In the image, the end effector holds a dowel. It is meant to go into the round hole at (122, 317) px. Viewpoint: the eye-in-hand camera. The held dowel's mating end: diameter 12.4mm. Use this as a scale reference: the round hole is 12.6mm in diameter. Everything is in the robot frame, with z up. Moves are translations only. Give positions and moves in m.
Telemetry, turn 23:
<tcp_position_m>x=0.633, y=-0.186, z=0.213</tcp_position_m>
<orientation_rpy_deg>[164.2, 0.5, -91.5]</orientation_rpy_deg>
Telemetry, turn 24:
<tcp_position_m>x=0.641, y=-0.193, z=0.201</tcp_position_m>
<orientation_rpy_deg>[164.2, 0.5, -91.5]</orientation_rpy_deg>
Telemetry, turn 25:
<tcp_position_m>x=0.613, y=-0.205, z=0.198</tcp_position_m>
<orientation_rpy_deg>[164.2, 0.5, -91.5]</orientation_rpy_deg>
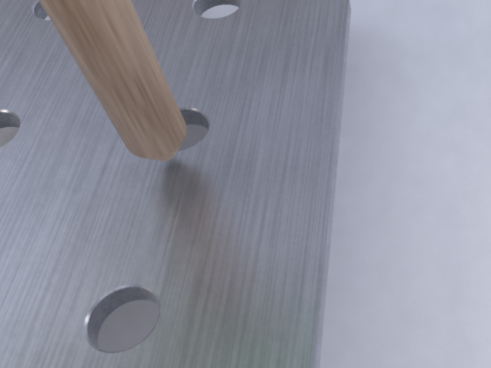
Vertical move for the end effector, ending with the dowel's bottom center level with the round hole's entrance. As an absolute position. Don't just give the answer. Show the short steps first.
Now at x=0.613, y=-0.205, z=0.198
Move by x=0.000, y=0.000, z=-0.002
x: 0.613 + 0.000 = 0.613
y: -0.205 + 0.000 = -0.205
z: 0.198 - 0.002 = 0.196
Answer: x=0.613, y=-0.205, z=0.196
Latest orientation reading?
[164.2, 0.5, -91.5]
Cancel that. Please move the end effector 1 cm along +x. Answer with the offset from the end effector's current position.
x=0.010, y=0.000, z=0.000
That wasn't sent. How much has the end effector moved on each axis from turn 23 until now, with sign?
x=-0.020, y=-0.019, z=-0.015
